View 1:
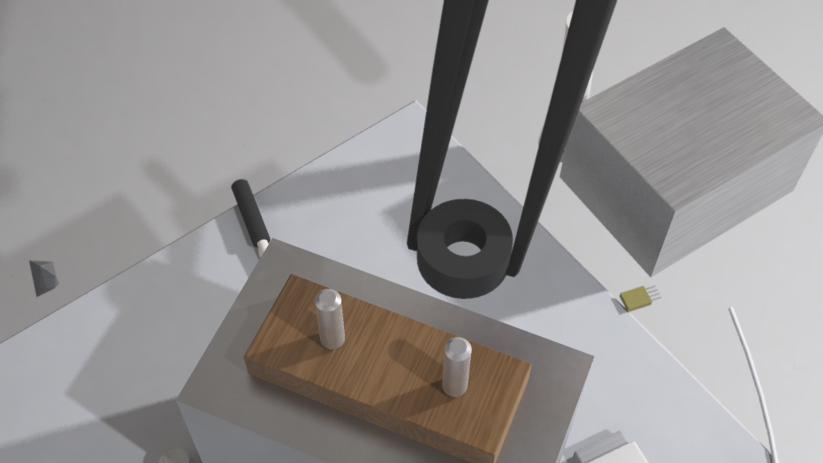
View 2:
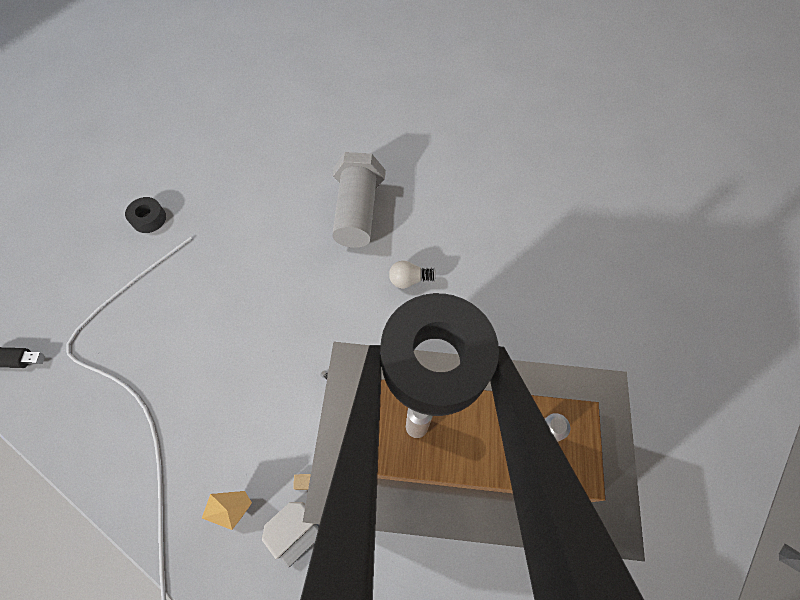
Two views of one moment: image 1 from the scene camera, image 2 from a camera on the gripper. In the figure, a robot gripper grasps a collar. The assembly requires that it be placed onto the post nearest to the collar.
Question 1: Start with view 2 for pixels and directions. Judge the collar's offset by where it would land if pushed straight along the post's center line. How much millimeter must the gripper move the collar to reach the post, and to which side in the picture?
0.9 mm to the left
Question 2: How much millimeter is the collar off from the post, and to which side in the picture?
0.9 mm to the right
